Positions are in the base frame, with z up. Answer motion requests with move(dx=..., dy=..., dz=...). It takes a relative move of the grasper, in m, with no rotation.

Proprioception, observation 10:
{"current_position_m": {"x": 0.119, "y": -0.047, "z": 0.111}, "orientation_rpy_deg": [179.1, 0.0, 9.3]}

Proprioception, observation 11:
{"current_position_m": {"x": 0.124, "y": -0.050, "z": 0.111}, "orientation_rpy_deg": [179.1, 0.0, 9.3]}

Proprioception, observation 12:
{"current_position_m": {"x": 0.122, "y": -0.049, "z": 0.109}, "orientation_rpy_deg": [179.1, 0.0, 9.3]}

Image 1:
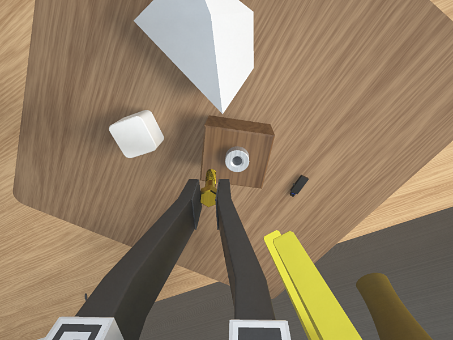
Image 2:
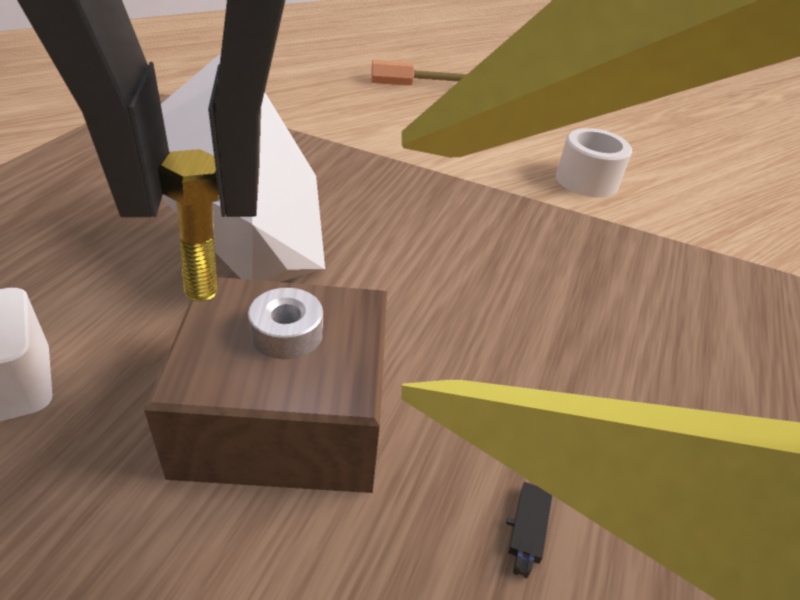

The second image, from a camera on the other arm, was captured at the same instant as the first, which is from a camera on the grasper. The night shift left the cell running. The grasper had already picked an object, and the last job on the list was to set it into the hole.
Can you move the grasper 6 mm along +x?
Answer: move(dx=0.006, dy=0.000, dz=0.000)
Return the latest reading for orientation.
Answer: [179.1, 0.0, 9.3]
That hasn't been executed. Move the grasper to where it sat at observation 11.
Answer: move(dx=0.002, dy=-0.001, dz=0.002)
